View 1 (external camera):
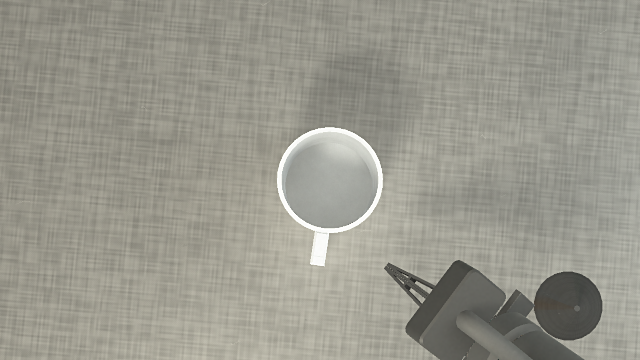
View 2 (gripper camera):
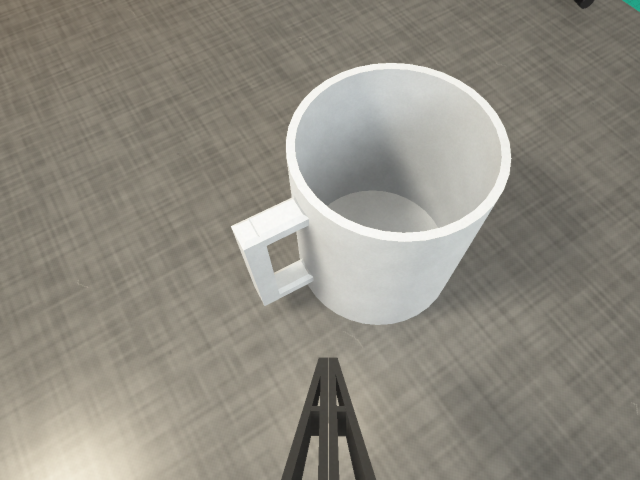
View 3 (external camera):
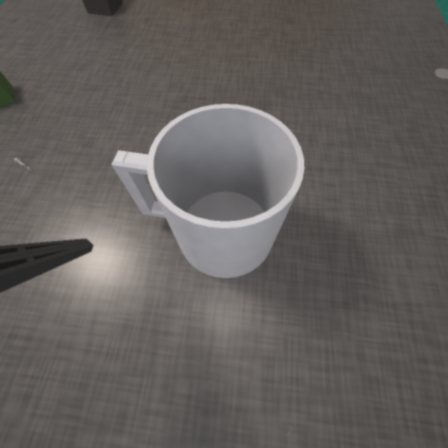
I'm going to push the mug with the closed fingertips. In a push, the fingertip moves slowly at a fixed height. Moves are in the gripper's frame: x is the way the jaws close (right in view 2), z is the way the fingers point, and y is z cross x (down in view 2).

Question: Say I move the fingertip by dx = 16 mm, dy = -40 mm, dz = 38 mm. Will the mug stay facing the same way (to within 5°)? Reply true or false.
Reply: true

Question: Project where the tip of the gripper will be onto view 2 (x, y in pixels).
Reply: (368, 222)

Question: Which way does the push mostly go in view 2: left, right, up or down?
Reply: up

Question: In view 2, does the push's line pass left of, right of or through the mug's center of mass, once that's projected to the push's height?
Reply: Through it

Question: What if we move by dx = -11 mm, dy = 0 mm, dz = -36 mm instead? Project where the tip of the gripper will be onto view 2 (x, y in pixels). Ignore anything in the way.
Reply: (286, 436)

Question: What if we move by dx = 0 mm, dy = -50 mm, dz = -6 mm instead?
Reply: (327, 224)
